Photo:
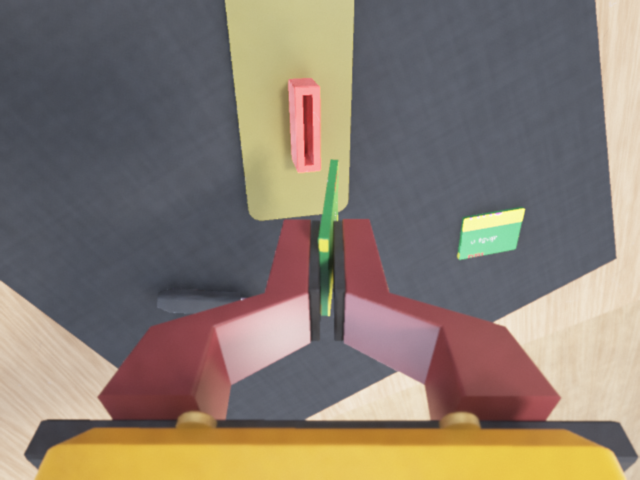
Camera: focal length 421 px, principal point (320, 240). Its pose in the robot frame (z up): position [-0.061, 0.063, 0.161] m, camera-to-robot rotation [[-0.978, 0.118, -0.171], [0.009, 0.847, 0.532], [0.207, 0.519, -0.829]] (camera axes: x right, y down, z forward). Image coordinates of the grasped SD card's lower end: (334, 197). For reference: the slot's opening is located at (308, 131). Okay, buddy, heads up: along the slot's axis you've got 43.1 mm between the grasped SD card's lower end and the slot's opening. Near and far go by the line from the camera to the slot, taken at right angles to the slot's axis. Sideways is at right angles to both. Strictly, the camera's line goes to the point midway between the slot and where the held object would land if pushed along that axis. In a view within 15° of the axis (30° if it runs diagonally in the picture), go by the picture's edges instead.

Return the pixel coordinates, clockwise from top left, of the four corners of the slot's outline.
(302, 95), (312, 94), (313, 165), (304, 165)
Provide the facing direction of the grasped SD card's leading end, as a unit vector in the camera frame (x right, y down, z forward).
[0.09, -0.65, 0.76]
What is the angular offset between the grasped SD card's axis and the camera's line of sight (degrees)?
35
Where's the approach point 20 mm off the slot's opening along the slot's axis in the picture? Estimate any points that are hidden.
(320, 151)
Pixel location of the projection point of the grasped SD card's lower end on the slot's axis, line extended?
(337, 180)
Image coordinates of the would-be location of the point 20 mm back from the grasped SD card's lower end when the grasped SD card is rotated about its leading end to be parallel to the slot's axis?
(354, 234)
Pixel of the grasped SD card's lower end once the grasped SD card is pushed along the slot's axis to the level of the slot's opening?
(306, 145)
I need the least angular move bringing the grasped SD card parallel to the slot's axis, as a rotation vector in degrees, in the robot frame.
[8, -17, 0]
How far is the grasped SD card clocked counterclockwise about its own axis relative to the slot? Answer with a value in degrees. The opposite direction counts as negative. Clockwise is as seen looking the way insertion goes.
1
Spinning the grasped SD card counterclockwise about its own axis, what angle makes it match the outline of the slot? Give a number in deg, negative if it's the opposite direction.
-1
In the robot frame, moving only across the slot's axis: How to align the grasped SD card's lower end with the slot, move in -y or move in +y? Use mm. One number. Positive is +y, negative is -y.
-5
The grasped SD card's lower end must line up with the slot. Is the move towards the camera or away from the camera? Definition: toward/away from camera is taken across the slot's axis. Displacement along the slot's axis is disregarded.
towards
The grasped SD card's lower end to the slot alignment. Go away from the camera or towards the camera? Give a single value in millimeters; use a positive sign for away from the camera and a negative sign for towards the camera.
-4
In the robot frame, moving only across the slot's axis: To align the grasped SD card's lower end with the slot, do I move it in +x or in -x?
-x
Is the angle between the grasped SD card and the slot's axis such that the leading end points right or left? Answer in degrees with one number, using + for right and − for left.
19
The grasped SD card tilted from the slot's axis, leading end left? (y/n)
no
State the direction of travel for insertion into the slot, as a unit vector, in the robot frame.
[0.00, 0.00, -1.00]
